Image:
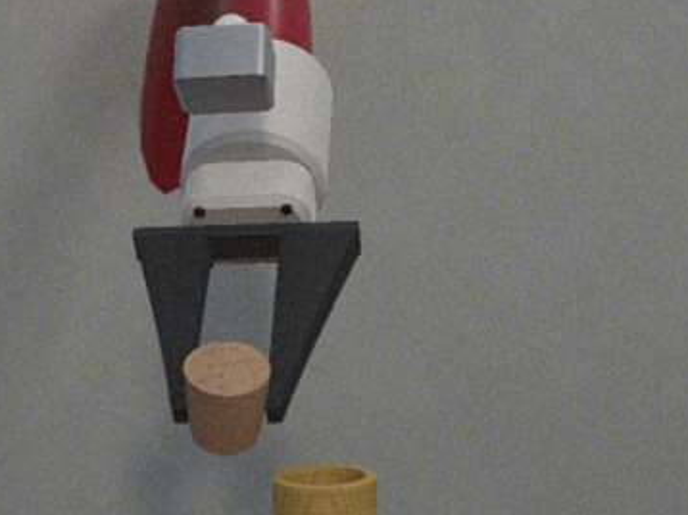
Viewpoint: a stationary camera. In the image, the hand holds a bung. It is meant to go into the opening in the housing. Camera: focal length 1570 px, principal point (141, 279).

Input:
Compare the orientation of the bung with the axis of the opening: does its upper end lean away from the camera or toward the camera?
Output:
Toward
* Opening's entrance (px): (324, 475)
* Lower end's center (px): (225, 432)
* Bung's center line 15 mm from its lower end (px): (226, 400)
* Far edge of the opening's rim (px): (322, 466)
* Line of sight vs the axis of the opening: 77°
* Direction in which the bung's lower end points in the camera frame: [0.01, 0.82, 0.58]
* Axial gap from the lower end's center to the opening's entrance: 13.9 mm
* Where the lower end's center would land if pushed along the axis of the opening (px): (226, 470)
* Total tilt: 30°
